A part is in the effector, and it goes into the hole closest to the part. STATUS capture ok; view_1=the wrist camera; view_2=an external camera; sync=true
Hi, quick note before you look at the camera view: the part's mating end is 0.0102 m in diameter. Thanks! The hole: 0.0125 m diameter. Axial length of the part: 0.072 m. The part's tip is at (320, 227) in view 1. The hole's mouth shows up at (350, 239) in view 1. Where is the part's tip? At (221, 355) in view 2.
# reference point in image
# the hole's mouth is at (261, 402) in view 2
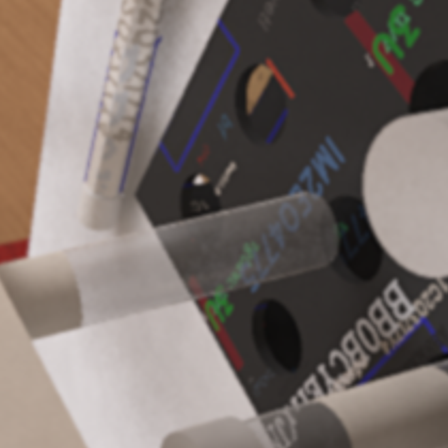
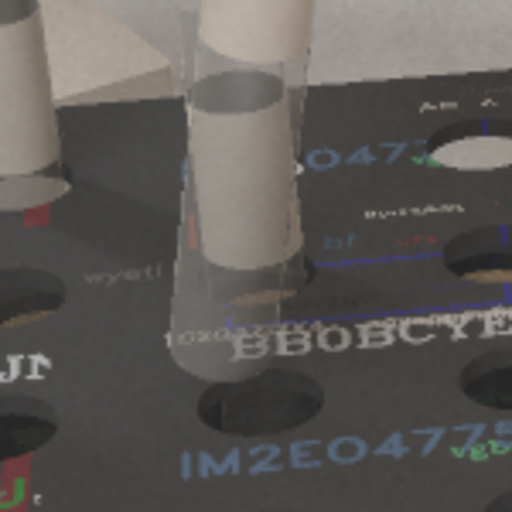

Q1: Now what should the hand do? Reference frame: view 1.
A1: Swing the part's tail end 11 deg toward the viewer, pivoting on its leading end. Shift the part 2.5 mm toward the bottom of the picture and 2.4 mm away from the viewer. Then slide it straight in.
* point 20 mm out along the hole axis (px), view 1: (230, 267)
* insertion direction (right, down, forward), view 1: [0.91, -0.17, 0.38]
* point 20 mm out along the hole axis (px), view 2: (241, 223)
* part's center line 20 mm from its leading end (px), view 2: (239, 179)
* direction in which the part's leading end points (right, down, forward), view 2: [-0.18, 0.84, 0.52]
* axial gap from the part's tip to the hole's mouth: 6.4 mm
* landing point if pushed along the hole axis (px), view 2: (227, 410)
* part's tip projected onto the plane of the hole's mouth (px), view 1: (357, 219)
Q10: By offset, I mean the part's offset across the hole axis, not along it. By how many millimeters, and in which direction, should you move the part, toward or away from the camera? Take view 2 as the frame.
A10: 0.9 mm away from the camera
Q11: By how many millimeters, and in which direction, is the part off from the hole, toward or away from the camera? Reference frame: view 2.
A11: 0.9 mm toward the camera
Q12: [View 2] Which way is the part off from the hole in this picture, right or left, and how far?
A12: Left, 3.3 mm
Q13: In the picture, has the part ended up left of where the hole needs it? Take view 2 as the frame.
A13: Yes
